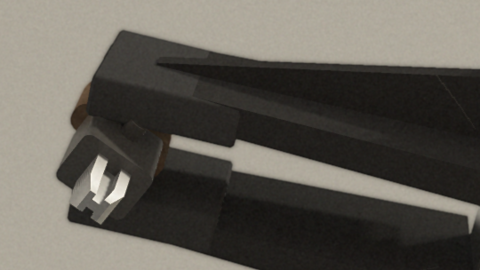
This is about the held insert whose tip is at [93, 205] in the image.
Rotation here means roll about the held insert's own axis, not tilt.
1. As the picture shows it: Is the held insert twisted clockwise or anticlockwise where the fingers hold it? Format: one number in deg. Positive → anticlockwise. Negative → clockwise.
-25
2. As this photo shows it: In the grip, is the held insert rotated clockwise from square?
yes
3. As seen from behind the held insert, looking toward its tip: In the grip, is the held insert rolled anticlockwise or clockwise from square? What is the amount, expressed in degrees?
25 degrees anticlockwise
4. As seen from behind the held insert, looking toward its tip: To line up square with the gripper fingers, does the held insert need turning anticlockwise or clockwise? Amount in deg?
25 degrees clockwise
